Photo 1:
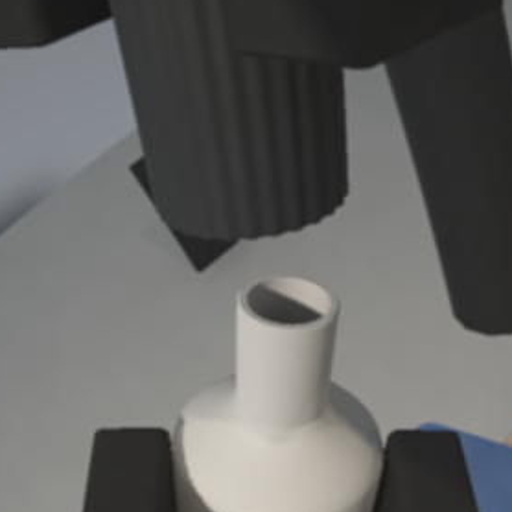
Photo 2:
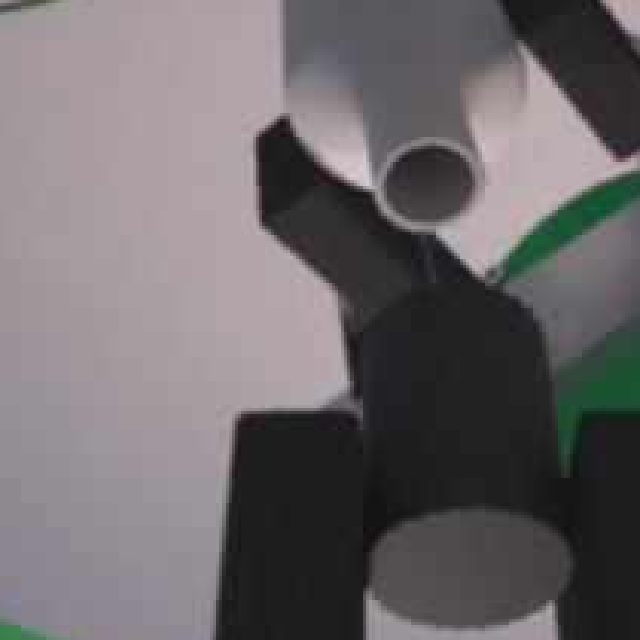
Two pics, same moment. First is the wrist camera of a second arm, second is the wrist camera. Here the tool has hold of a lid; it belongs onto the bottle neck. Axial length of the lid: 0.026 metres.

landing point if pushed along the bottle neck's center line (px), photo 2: (434, 252)
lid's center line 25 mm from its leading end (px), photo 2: (467, 564)
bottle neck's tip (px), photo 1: (288, 300)
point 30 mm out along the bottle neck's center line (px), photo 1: (304, 37)
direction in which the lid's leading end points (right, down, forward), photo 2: [-0.01, -0.84, 0.55]
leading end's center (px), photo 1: (251, 191)
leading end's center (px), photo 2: (454, 349)
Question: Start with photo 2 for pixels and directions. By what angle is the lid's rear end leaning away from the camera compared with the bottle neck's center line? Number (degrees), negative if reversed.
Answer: +5
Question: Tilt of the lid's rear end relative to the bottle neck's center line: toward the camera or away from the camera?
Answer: away
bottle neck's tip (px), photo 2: (429, 185)
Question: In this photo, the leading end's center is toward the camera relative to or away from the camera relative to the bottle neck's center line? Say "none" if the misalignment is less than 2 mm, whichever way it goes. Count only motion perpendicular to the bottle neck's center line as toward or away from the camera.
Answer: away
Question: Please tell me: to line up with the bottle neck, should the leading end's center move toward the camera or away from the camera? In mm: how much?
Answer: toward, 8.3 mm
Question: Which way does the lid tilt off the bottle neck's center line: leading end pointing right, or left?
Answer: right
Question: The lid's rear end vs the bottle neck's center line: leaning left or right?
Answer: left
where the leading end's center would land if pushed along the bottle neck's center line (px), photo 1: (248, 336)
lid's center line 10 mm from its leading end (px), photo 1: (238, 89)
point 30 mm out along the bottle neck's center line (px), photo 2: (471, 369)
